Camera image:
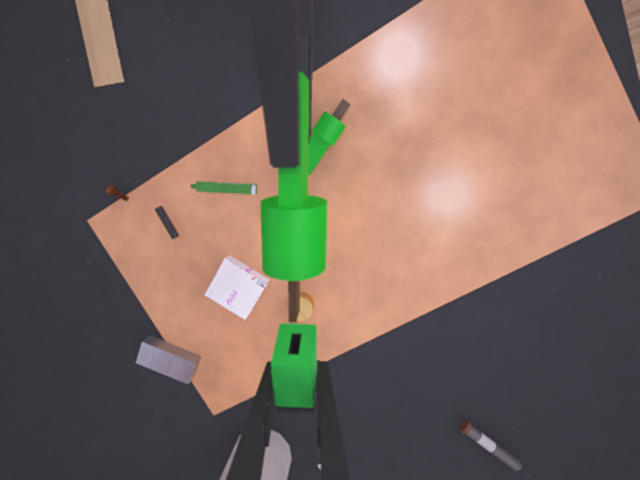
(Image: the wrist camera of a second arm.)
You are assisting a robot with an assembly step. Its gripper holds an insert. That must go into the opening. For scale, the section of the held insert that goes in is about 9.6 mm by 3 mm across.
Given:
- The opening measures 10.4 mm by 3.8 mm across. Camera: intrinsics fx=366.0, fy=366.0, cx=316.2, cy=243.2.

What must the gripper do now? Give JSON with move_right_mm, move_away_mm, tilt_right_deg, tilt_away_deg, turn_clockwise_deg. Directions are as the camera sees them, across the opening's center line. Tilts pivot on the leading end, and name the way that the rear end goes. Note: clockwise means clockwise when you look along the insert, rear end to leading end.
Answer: {"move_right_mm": -0.3, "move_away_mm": -7.4, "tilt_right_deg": -3, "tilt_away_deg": -12, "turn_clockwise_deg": -1}
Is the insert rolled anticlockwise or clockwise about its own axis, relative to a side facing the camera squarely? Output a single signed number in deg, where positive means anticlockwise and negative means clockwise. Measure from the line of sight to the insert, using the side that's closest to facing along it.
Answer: -8
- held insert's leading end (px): (294, 316)
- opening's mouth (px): (295, 343)
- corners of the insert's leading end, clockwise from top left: (292, 310), (299, 310), (296, 322), (288, 322)
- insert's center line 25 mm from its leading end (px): (294, 252)
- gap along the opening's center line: 6 mm
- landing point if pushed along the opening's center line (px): (295, 329)
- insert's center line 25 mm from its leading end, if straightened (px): (291, 258)
